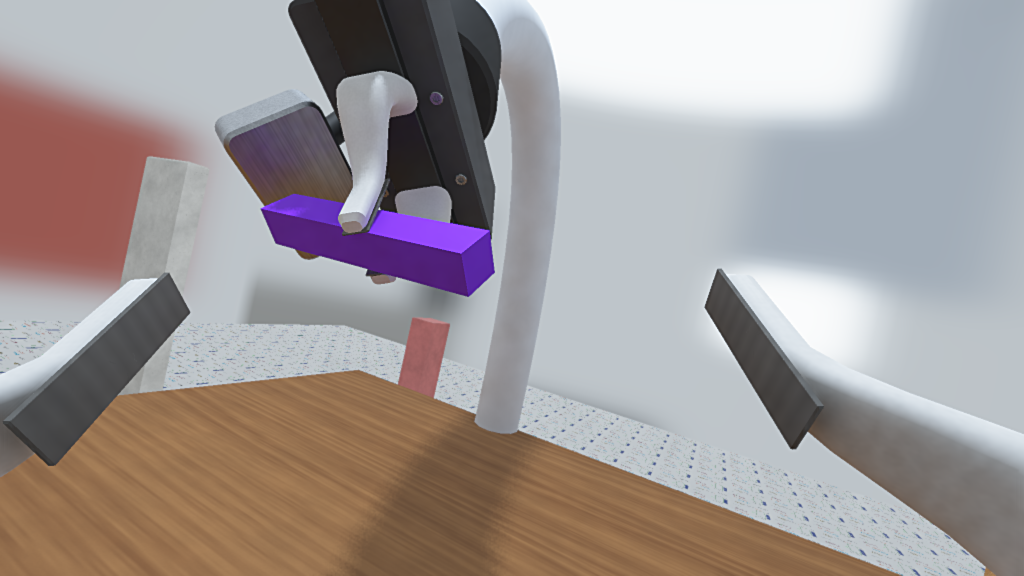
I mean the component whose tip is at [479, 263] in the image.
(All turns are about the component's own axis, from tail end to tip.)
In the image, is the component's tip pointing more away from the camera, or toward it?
Toward
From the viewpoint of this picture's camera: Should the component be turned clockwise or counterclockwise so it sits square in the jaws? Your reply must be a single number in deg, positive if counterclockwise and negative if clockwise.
12
